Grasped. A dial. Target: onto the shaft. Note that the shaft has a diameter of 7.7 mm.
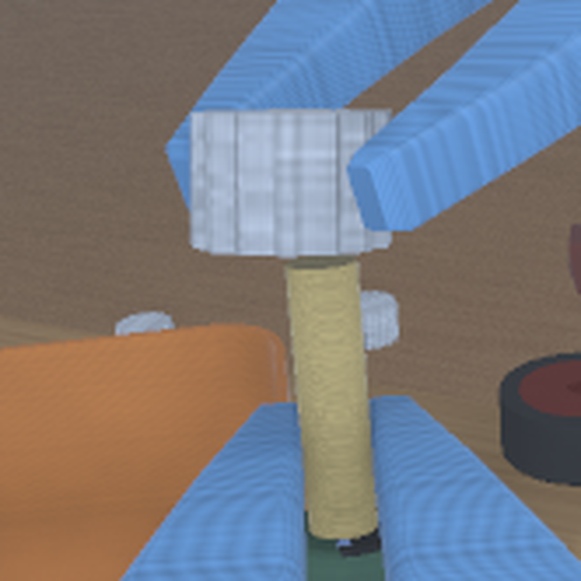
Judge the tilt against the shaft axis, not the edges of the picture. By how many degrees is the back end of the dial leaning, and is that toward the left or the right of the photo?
4.6°, toward the right.

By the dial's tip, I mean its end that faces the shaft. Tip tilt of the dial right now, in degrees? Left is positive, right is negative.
+4.6°

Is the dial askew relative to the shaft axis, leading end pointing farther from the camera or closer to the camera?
closer

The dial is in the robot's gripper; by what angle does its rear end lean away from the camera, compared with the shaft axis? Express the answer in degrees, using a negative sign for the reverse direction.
3.9

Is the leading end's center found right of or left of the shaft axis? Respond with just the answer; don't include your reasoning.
left

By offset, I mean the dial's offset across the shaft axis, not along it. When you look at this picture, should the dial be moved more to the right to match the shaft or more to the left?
right
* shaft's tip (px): [321, 261]
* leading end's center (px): [290, 244]
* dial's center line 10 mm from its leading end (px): [290, 147]
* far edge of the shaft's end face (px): [320, 254]
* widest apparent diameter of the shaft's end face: 73 px
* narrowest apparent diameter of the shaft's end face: 14 px
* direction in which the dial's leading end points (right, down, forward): [0.00, 0.98, 0.18]
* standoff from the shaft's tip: 2.6 mm
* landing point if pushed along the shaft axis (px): [293, 268]
